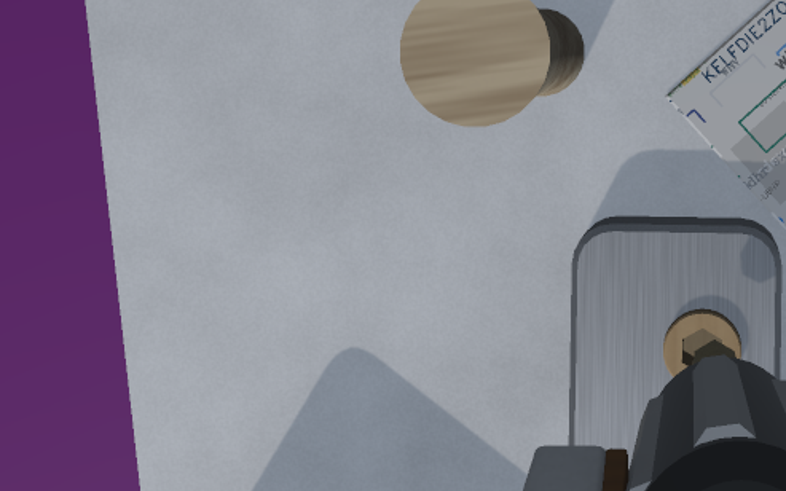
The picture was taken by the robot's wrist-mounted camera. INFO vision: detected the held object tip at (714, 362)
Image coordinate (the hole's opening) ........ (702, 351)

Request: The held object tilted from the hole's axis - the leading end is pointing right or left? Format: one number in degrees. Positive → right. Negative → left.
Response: -1

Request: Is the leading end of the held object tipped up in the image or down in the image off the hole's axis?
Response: down

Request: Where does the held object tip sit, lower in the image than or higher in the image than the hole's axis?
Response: higher

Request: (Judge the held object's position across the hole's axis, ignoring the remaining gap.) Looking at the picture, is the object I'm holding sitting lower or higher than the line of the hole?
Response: higher

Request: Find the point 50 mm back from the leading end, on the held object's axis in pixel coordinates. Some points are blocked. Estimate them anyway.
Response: (719, 401)

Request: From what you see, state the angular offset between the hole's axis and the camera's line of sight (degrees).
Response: 13 degrees

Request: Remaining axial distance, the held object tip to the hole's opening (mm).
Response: Can't tell exactly from nearly end-on: probably 0 to 16 mm. A side view would settle it.

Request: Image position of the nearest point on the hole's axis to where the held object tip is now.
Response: (701, 365)

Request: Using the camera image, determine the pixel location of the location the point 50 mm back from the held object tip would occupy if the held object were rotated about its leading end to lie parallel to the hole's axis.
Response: (713, 435)

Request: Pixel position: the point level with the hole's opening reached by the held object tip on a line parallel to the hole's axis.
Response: (714, 348)

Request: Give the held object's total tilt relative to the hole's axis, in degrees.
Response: 7 degrees
